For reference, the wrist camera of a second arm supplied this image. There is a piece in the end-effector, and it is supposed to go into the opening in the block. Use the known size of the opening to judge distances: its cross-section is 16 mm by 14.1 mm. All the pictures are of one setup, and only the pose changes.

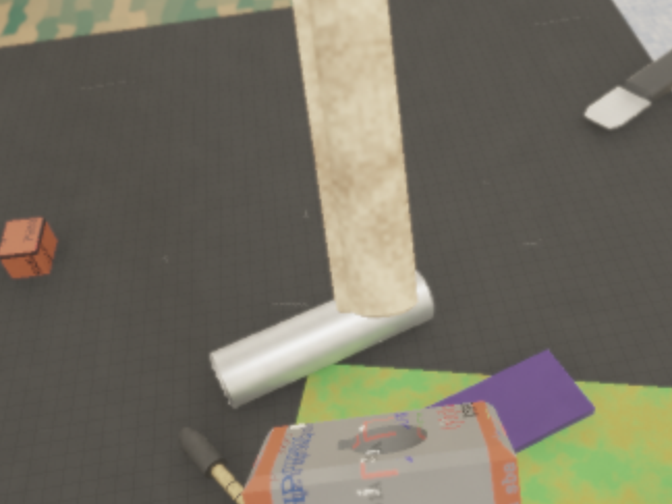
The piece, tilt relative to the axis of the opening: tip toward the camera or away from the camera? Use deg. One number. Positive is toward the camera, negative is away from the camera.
-8
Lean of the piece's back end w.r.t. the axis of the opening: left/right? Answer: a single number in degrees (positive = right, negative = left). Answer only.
1
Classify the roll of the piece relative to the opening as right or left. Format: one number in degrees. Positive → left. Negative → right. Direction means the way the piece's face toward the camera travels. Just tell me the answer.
1
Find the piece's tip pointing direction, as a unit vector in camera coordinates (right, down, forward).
[0.11, 0.94, 0.33]

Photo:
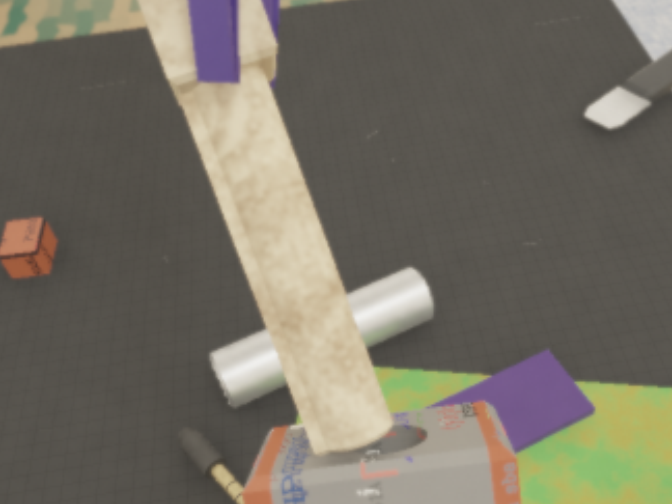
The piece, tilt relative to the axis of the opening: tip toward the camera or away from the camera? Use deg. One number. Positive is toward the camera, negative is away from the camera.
6
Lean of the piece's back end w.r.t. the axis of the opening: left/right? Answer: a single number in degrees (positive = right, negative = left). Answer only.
-12
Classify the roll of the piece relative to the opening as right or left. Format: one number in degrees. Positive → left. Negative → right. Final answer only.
-11
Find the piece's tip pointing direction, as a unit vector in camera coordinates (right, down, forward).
[0.34, 0.94, 0.10]

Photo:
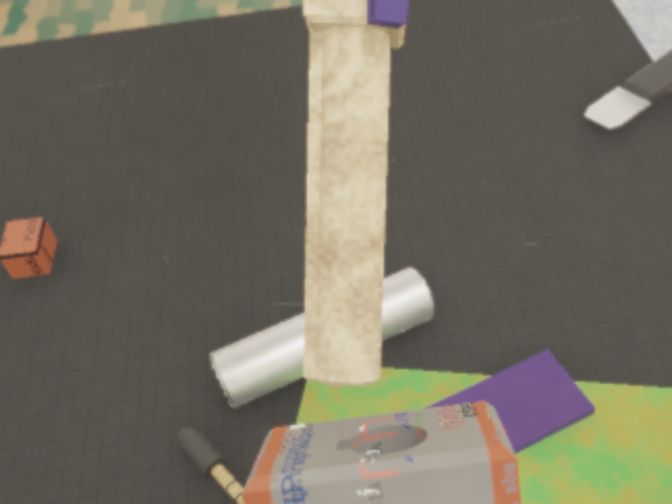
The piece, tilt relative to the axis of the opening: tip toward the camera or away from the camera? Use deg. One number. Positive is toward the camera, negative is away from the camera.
5
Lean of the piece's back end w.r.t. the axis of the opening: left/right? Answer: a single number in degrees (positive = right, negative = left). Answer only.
10
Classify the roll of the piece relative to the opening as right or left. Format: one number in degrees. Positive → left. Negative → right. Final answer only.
-1
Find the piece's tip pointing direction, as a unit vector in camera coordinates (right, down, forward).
[-0.03, 0.99, 0.10]

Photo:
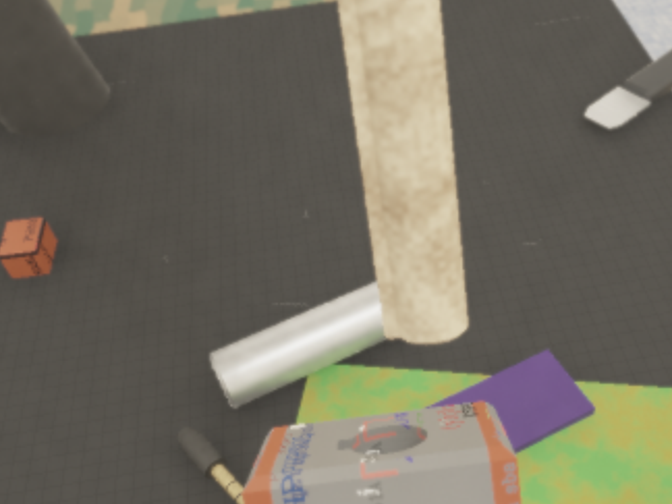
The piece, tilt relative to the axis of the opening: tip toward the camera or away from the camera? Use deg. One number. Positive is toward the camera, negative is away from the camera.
-13
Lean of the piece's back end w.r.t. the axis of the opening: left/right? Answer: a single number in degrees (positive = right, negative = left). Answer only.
0
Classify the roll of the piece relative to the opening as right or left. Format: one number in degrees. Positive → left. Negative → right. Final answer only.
-3
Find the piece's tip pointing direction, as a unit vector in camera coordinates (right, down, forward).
[0.12, 0.90, 0.41]

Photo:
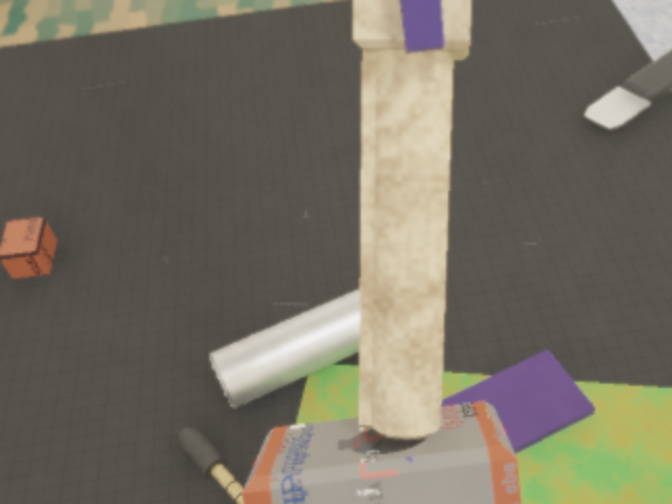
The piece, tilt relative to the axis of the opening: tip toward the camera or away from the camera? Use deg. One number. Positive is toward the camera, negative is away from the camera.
-1
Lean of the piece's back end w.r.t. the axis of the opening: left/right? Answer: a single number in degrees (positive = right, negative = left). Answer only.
8
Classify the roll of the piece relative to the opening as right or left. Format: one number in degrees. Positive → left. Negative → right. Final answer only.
5
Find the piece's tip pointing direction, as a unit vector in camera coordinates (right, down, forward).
[-0.02, 0.98, 0.22]

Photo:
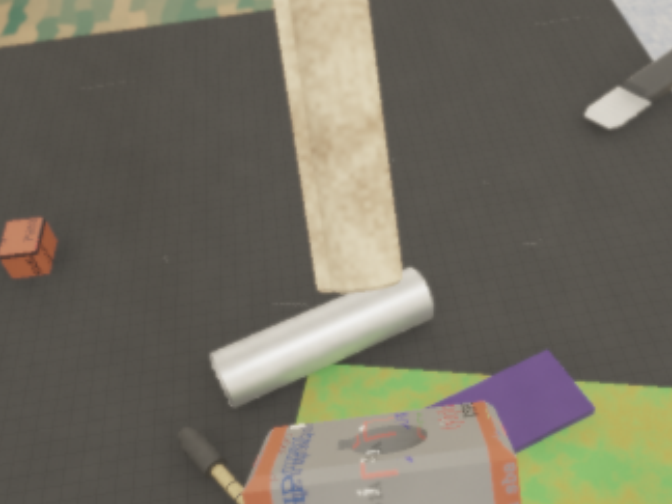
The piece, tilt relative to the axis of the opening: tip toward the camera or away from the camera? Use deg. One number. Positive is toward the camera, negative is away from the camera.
0
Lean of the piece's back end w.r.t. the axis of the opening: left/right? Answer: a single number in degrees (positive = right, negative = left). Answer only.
0
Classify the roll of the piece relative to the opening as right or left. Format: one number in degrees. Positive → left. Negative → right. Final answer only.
0
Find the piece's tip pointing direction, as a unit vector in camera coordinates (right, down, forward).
[0.13, 0.97, 0.20]

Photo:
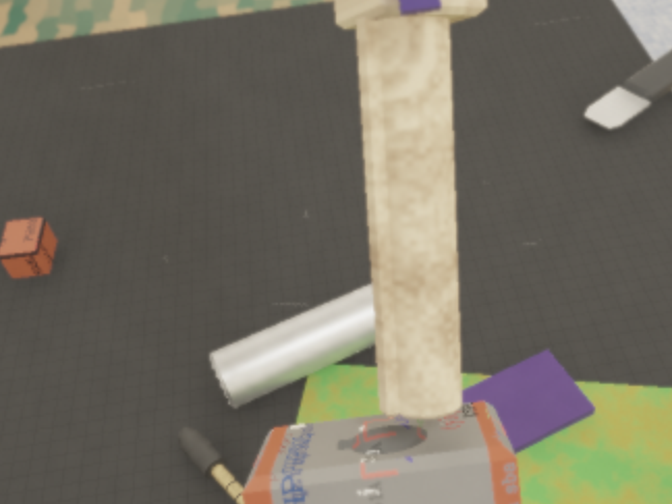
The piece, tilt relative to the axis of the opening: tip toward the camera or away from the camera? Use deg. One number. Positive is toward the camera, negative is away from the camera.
-2
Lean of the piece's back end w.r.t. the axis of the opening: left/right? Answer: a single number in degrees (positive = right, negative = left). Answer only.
4
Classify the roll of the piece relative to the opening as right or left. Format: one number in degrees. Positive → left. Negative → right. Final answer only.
-24
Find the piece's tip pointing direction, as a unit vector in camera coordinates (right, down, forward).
[0.05, 0.97, 0.24]

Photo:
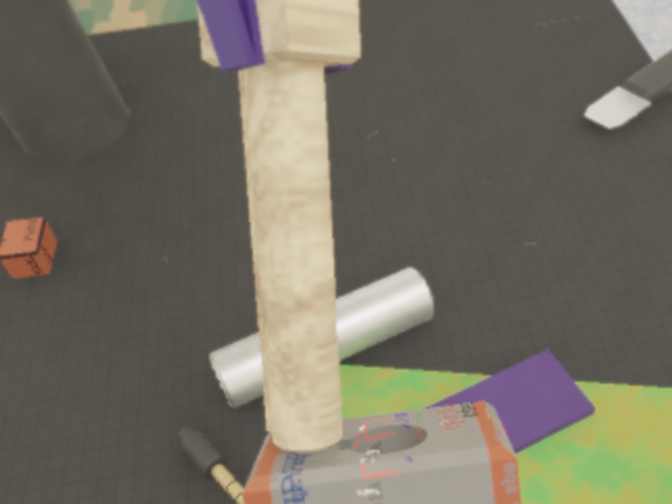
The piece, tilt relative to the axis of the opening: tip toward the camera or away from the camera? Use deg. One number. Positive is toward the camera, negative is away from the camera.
-3
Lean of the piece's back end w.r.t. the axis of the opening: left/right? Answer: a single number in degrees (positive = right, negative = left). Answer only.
5
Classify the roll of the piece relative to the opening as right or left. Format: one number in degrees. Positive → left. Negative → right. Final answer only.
34
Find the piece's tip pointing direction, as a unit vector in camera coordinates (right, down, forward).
[0.03, 0.97, 0.25]
